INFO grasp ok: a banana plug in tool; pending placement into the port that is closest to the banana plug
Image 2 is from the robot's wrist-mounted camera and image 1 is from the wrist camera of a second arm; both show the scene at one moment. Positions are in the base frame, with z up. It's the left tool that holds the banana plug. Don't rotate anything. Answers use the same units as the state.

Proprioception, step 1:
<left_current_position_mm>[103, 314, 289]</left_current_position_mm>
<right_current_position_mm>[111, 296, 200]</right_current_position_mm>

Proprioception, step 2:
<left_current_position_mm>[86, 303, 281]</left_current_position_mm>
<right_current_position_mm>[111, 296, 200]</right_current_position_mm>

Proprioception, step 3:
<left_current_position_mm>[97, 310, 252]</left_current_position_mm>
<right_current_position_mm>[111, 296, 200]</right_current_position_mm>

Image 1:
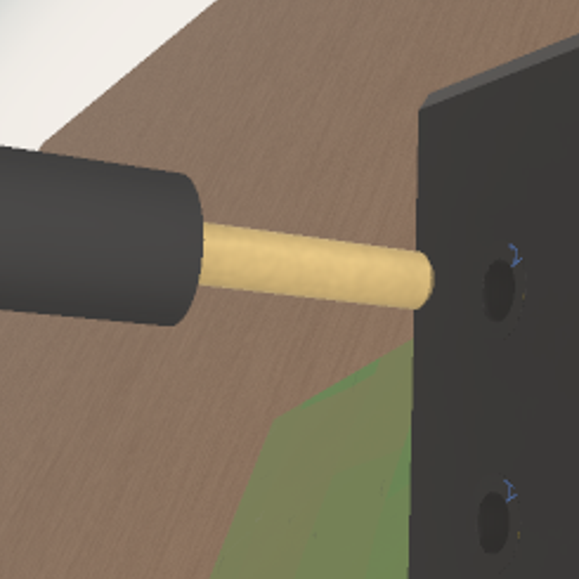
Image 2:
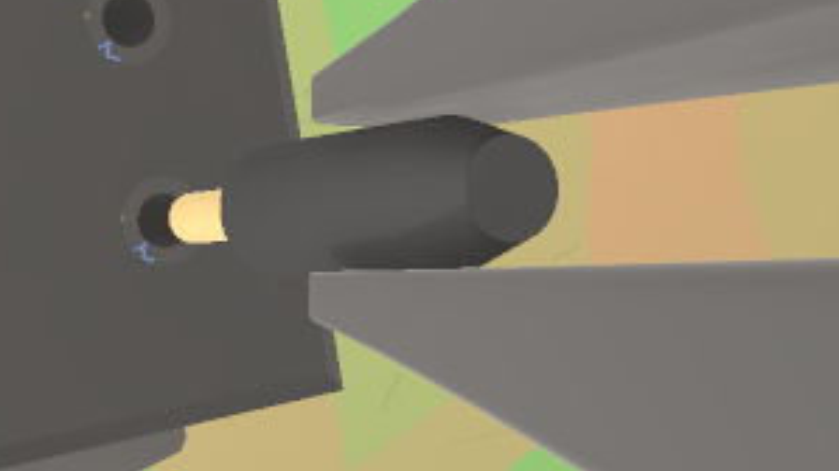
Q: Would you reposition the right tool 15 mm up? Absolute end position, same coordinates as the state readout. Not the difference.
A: [111, 296, 215]
